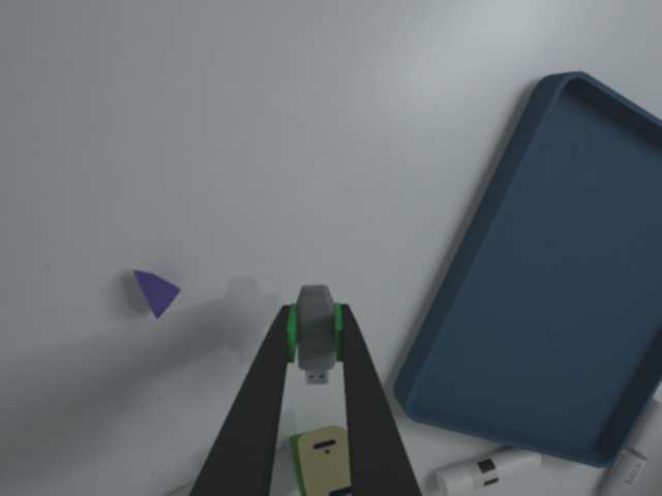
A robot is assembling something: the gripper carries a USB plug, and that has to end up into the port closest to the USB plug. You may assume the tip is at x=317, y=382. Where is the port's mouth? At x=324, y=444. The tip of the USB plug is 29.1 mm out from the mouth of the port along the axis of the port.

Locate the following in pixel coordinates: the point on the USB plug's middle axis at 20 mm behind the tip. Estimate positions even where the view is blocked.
x=315, y=332
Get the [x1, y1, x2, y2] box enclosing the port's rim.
[312, 439, 336, 449]
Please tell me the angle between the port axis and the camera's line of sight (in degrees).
50.8
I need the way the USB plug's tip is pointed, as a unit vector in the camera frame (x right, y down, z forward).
[0.01, 0.96, 0.28]
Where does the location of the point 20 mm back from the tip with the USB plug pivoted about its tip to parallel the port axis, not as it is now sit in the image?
x=310, y=332
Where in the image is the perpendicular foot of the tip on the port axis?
x=315, y=378
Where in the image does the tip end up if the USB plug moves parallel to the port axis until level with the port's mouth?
x=325, y=449
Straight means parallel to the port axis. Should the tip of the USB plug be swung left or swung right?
It should be swung right.
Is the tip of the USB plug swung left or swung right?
It's swung left.
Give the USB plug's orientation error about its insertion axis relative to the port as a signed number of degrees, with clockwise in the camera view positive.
13.5°
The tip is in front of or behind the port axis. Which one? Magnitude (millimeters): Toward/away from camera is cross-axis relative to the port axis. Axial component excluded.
3 mm in front
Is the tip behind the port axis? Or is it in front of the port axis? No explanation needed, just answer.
In front
